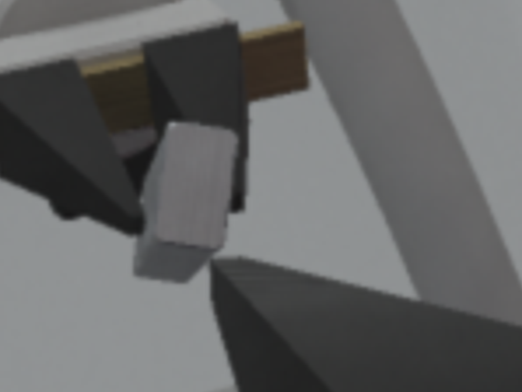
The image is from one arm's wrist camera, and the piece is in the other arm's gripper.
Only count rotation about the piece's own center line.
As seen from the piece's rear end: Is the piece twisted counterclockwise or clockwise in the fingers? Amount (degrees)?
Counterclockwise, 21.9°
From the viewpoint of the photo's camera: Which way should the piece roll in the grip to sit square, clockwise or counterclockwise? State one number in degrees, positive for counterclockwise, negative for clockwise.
21.9
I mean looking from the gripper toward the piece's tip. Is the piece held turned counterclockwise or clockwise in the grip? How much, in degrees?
Counterclockwise, 21.9°
